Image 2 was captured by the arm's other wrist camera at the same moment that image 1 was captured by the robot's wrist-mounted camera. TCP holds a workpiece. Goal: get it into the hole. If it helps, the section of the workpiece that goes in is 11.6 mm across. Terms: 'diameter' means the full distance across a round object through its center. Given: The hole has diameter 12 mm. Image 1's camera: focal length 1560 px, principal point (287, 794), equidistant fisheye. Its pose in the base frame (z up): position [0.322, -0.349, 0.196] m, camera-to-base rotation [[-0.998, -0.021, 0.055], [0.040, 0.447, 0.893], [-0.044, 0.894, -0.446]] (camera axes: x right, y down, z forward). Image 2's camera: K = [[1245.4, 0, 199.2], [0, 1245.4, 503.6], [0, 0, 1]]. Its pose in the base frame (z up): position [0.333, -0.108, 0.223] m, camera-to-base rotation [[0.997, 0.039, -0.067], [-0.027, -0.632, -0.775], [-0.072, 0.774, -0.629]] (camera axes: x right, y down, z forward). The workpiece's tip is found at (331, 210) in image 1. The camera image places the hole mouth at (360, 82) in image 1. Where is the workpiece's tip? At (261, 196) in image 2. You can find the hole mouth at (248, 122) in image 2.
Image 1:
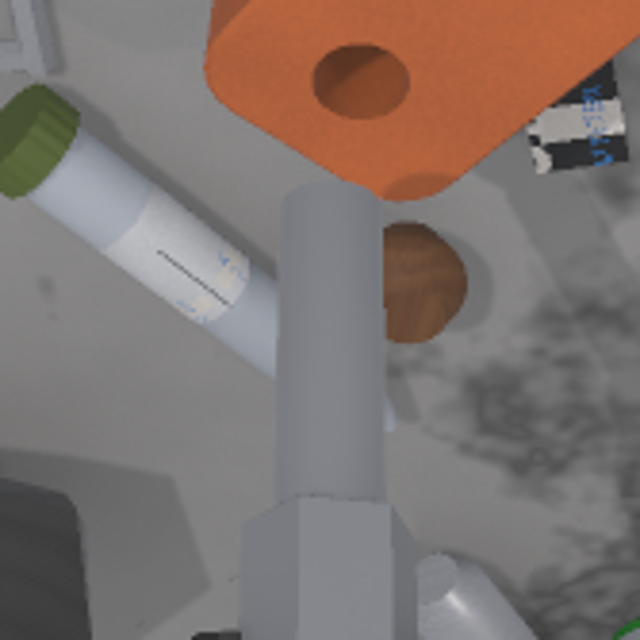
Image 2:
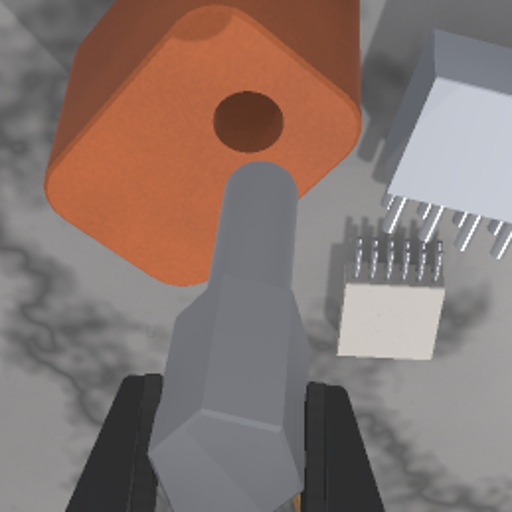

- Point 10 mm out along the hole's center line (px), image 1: (359, 133)
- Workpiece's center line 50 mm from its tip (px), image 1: (329, 620)
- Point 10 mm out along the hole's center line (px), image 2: (245, 158)
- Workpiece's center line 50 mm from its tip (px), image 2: (238, 373)
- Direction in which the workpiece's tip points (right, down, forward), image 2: [0.09, -0.63, 0.77]
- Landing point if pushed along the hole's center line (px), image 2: (266, 114)
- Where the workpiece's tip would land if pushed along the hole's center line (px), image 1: (335, 92)
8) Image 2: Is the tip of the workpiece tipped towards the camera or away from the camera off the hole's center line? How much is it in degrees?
Away, 11.2°
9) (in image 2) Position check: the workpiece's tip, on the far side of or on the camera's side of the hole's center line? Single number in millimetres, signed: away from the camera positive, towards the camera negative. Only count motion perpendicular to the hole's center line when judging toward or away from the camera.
-2
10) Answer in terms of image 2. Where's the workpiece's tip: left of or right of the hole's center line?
Right
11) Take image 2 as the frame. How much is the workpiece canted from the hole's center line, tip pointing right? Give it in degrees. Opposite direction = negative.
1.7
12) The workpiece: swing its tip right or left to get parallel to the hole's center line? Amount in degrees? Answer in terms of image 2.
Left, 1.7°
